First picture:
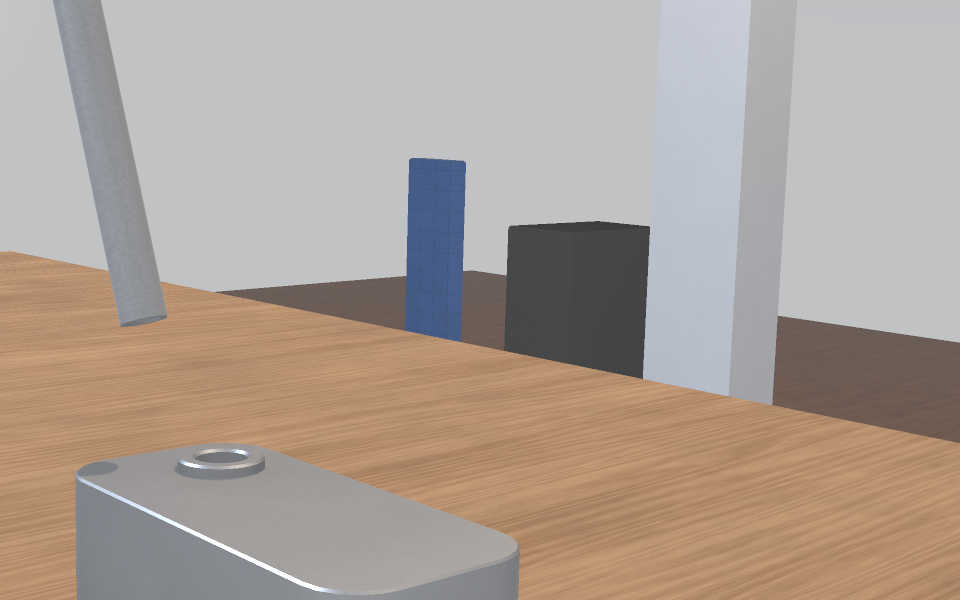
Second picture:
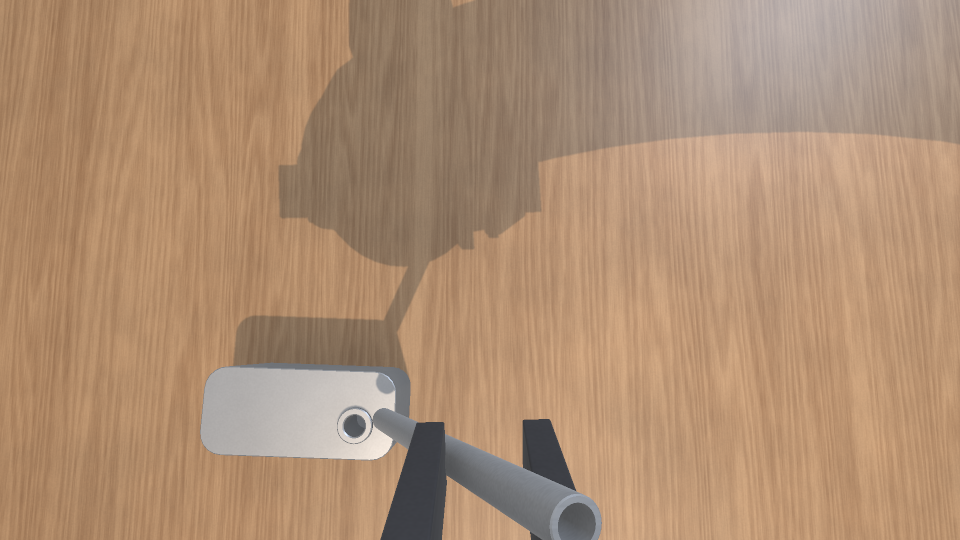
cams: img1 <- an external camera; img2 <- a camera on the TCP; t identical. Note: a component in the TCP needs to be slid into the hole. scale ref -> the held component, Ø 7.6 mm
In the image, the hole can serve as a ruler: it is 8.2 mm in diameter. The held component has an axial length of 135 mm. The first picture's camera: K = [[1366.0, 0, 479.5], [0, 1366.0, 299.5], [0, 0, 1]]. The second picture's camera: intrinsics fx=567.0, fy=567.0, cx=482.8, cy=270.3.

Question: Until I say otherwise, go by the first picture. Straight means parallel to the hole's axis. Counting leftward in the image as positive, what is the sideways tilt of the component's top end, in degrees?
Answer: 12°
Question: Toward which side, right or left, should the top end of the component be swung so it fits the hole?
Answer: right
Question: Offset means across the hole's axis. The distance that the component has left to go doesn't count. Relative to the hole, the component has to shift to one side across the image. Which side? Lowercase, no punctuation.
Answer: right
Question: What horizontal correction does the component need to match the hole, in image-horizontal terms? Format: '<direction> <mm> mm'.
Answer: right 12 mm
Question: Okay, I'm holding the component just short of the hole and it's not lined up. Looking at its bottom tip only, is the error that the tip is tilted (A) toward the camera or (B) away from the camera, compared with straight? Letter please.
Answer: A
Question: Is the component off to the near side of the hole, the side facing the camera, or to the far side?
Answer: far
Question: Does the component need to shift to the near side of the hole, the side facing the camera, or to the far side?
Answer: near
